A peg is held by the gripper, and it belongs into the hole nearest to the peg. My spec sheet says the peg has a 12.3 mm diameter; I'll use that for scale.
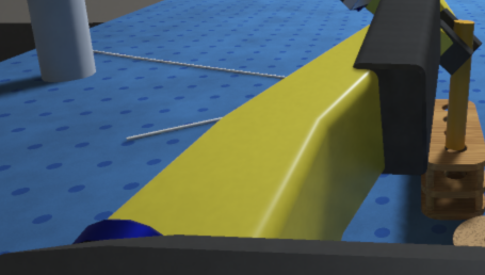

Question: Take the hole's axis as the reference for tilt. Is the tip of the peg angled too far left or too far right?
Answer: Too far left
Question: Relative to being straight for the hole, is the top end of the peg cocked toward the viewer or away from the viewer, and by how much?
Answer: Away from the viewer, 3°
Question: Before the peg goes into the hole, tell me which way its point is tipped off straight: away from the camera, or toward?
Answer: Toward
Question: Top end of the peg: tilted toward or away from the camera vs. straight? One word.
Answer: away
